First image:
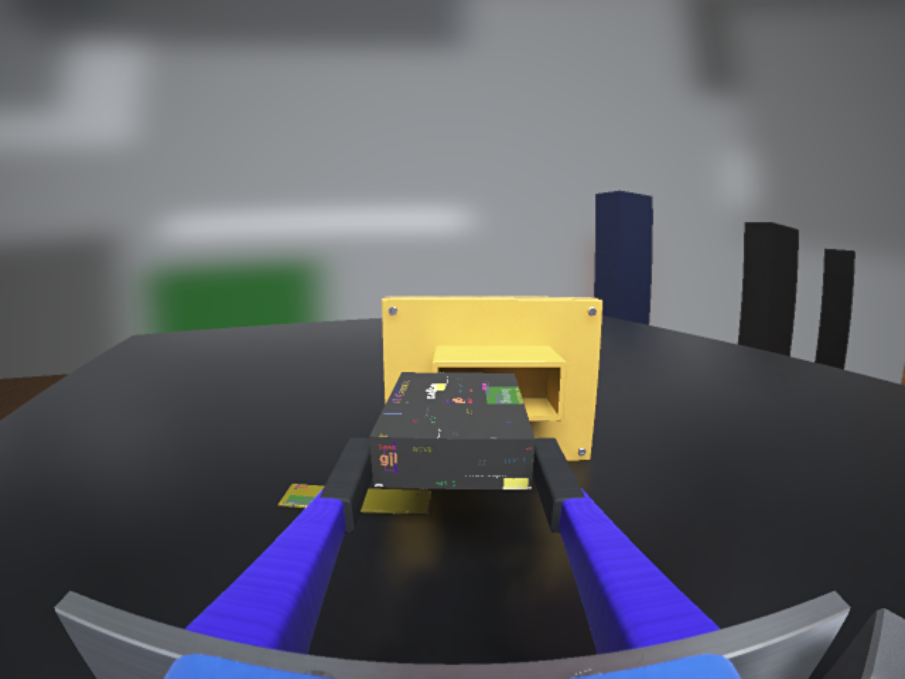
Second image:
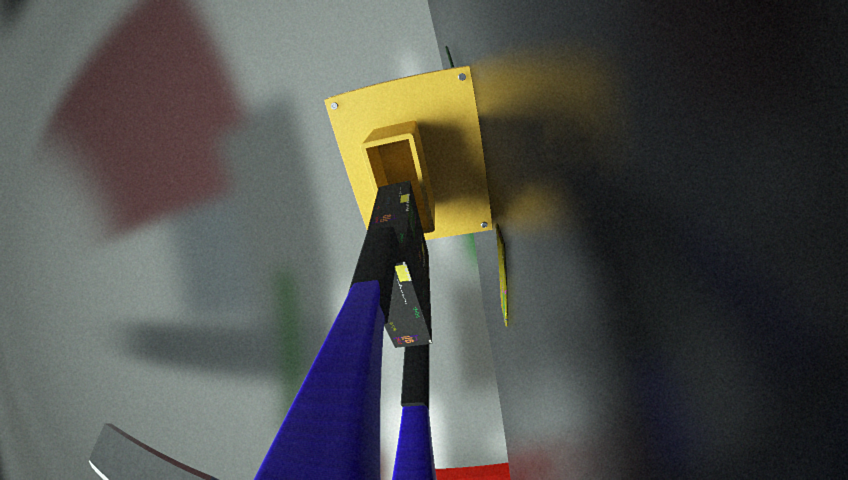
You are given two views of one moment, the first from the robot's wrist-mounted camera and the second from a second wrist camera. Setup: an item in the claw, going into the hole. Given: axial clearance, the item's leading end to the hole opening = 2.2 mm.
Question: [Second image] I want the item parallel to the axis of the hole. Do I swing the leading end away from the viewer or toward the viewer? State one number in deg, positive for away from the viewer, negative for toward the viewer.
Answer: 1
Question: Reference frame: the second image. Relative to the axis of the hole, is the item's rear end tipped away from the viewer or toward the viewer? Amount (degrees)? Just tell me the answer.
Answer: Away, 1°
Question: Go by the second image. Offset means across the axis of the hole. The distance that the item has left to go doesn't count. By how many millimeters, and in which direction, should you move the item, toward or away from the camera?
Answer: 17.0 mm toward the camera
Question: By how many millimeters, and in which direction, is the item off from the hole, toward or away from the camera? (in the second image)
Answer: 17.0 mm away from the camera
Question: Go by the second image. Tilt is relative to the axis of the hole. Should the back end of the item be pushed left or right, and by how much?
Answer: Left, 3°
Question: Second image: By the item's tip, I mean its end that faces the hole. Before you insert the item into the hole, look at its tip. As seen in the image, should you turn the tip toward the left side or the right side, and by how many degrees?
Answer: The right side, 3 degrees
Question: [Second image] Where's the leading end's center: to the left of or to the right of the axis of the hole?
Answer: Right
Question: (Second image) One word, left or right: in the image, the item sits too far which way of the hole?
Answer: right
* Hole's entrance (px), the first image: (499, 392)
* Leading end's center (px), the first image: (457, 391)
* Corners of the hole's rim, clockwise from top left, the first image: (437, 367), (561, 366), (557, 415), (438, 417)
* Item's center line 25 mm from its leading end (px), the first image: (455, 413)
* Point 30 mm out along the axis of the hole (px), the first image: (507, 416)
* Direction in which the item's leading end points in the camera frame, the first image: [0.04, -0.22, 0.97]
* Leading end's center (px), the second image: (405, 221)
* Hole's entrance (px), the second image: (399, 190)
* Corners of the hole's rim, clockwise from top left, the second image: (365, 148), (408, 138), (430, 229), (391, 235)
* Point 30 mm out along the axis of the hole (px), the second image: (392, 218)
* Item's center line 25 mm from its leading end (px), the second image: (403, 249)
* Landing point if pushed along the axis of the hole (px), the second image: (405, 219)
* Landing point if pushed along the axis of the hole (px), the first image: (457, 390)
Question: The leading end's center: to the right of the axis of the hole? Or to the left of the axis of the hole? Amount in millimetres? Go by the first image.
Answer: Left, 17.6 mm
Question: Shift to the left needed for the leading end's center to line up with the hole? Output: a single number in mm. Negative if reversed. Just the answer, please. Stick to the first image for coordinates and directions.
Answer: -17.6
